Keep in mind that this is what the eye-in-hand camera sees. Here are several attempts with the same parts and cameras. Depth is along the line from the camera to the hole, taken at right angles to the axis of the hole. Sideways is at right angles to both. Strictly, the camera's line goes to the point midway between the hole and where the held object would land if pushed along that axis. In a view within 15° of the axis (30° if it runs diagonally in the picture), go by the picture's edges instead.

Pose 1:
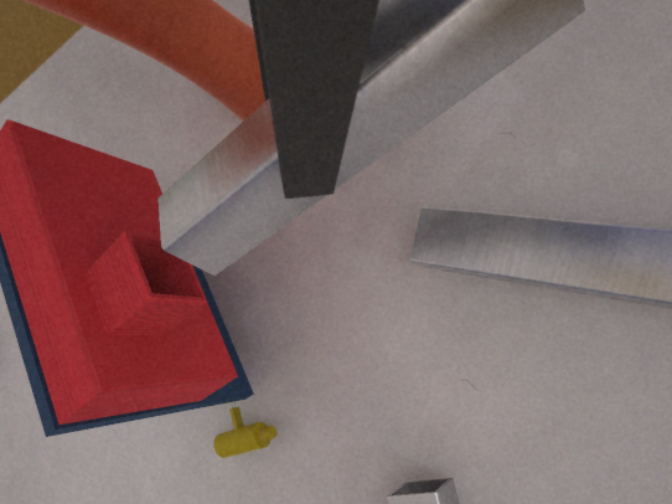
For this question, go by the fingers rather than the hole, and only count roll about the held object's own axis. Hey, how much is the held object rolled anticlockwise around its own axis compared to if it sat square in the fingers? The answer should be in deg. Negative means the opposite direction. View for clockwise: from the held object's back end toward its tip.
8

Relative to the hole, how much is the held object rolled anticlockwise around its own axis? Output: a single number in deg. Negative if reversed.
-18

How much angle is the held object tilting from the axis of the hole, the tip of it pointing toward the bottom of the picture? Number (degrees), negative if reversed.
-3
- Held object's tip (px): [188, 237]
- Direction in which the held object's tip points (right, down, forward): [-0.77, 0.42, 0.47]

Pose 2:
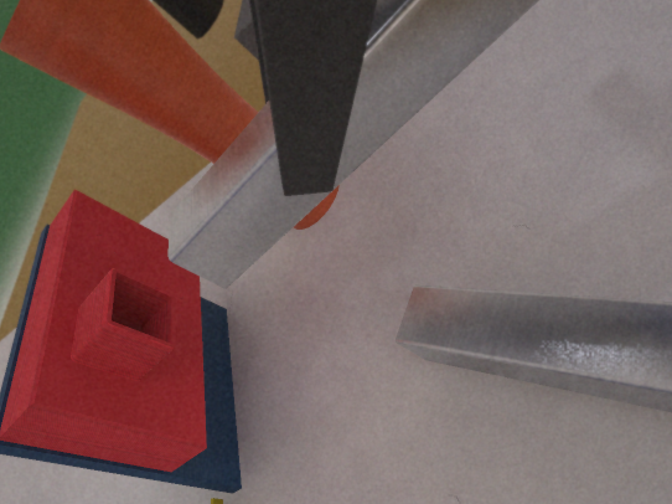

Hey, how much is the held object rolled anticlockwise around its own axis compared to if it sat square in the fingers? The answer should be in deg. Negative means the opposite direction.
0

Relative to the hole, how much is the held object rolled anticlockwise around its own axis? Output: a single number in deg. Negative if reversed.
0

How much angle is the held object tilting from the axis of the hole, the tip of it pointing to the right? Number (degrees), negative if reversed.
0

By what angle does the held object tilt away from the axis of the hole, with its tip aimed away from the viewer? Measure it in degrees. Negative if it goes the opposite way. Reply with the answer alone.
0
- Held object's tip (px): [198, 252]
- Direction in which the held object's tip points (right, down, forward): [-0.70, 0.51, 0.49]

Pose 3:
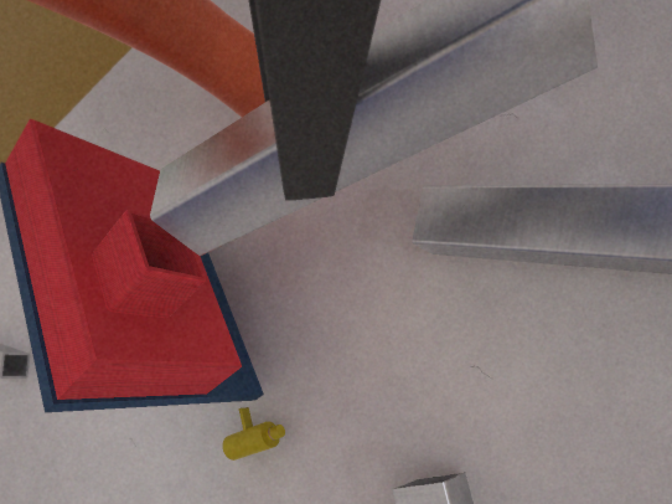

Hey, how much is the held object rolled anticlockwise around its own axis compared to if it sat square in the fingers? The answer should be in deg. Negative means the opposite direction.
1

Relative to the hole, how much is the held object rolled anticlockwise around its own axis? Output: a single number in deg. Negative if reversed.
-19

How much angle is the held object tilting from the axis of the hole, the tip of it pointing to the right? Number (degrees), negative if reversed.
-15

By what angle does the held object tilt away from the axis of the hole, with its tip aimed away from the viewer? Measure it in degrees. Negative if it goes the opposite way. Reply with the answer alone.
8
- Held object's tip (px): [182, 212]
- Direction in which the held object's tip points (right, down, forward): [-0.83, 0.25, 0.50]

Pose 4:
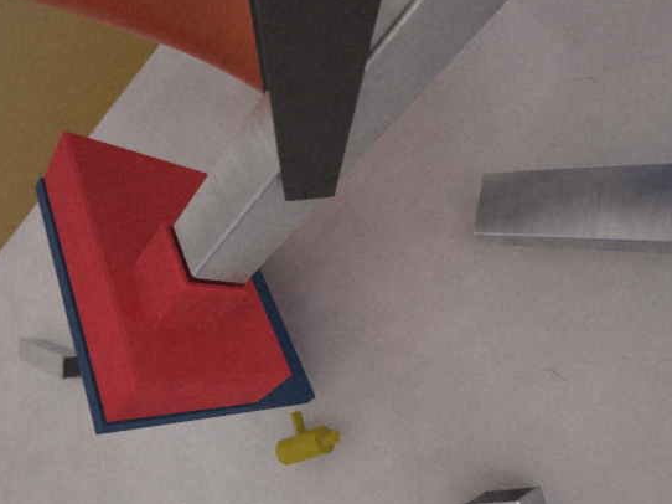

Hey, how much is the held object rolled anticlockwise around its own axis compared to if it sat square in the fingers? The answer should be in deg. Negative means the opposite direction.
19

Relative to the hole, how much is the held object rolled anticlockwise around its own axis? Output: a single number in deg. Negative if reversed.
0

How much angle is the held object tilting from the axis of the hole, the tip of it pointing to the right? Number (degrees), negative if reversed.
0

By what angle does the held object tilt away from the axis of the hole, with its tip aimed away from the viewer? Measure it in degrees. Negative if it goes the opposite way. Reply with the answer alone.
0
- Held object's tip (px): [210, 254]
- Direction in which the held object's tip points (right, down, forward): [-0.62, 0.52, 0.59]

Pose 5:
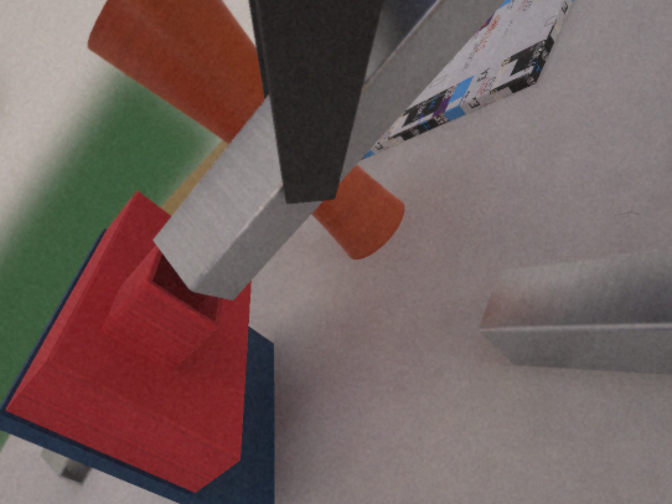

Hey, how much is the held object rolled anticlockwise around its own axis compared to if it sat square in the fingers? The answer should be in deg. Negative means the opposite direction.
27

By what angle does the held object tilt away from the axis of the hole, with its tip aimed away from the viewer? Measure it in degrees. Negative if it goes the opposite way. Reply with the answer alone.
-10
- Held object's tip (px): [195, 270]
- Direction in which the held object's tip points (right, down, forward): [-0.68, 0.67, 0.29]

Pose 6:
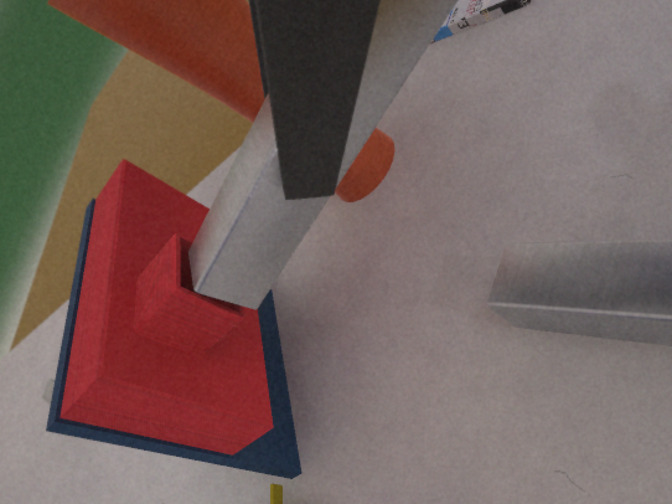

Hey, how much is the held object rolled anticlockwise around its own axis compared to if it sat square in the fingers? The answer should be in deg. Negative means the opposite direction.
1

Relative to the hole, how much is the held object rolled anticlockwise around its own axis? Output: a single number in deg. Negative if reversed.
0

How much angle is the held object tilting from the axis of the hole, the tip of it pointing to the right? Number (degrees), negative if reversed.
13

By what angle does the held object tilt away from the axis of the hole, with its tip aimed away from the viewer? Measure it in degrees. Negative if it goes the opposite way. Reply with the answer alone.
-2
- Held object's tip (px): [222, 279]
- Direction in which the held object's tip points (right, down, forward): [-0.52, 0.68, 0.52]

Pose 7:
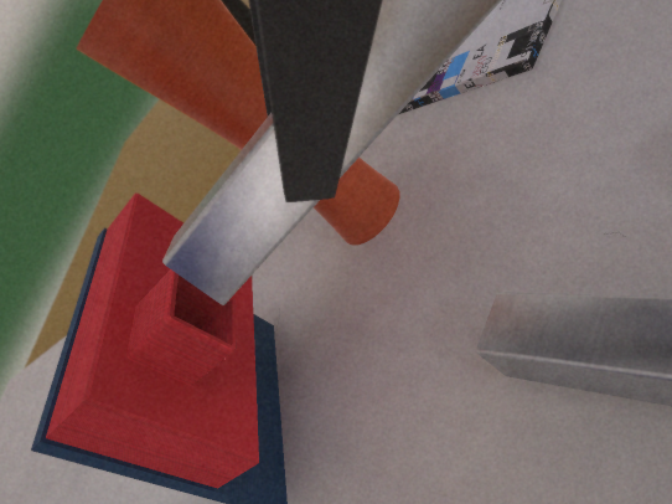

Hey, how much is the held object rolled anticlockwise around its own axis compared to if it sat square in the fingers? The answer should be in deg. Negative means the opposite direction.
-18

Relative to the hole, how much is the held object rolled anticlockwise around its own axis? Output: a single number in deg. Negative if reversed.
-12

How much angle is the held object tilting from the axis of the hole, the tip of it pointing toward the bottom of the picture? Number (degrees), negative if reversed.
4

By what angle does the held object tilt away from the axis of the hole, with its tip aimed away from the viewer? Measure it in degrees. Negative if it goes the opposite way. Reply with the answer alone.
-8
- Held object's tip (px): [198, 269]
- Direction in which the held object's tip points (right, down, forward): [-0.67, 0.64, 0.38]

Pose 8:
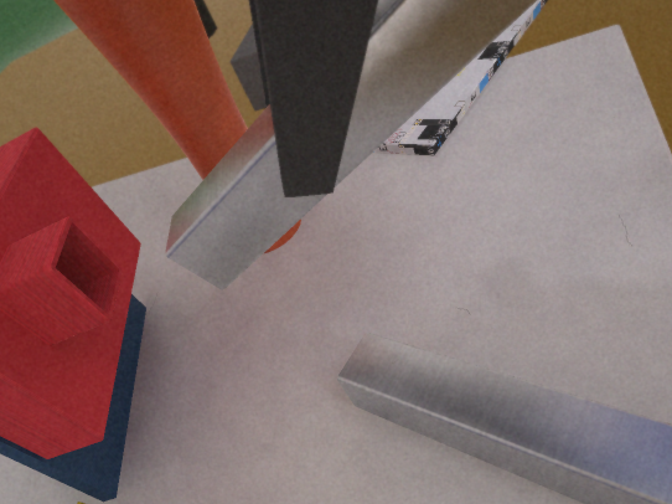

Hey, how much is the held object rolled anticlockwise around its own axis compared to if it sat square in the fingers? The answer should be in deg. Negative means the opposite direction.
-7

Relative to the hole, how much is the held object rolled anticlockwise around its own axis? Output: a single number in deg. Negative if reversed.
-2

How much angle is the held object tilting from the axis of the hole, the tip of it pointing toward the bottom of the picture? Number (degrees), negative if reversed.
19

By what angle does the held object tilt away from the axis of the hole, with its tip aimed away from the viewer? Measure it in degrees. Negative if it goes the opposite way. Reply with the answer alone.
12
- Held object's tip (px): [198, 252]
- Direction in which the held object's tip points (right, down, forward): [-0.70, 0.51, 0.49]
